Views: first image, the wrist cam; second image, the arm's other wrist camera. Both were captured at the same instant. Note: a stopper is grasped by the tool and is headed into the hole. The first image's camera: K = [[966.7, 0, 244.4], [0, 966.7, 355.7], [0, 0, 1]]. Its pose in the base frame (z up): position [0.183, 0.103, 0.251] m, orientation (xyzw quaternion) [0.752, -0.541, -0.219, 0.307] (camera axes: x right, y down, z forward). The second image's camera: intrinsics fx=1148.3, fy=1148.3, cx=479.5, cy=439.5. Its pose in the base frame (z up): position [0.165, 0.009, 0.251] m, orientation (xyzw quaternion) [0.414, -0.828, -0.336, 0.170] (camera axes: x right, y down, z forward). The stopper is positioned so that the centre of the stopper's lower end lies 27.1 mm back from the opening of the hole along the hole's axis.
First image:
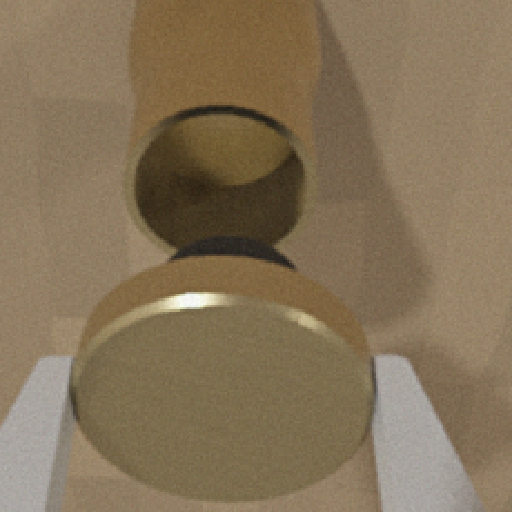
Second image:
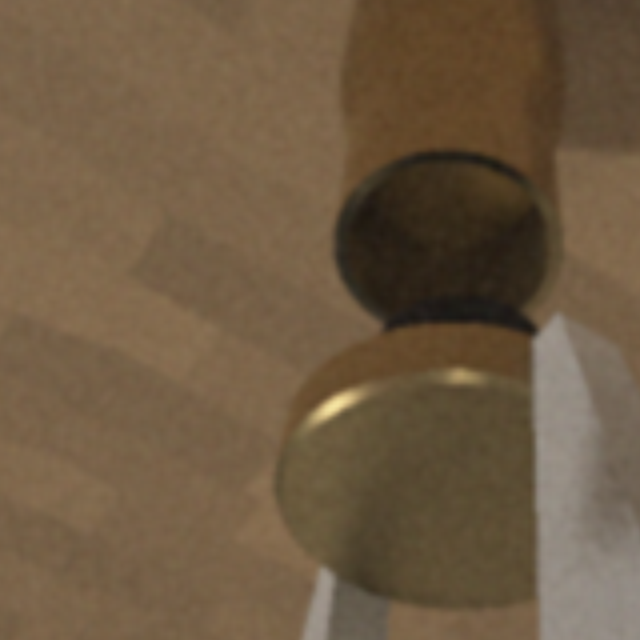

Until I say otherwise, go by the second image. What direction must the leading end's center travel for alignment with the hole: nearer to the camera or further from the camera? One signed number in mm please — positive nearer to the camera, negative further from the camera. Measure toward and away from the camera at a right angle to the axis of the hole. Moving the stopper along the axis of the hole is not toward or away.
-1.0
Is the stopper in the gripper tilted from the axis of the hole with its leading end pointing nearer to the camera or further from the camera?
Nearer
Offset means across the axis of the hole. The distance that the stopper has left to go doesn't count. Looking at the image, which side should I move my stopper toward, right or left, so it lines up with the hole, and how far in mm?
Left, 2.1 mm
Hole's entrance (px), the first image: [220, 191]
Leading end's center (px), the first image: [230, 294]
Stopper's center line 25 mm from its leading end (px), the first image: [222, 408]
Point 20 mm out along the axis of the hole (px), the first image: [218, 261]
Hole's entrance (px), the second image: [448, 252]
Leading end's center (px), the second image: [461, 362]
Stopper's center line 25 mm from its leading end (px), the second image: [455, 502]
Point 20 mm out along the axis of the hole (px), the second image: [446, 334]
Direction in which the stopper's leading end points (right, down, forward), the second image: [0.02, -0.72, 0.69]
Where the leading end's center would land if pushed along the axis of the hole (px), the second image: [463, 247]
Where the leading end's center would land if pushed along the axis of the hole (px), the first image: [231, 197]
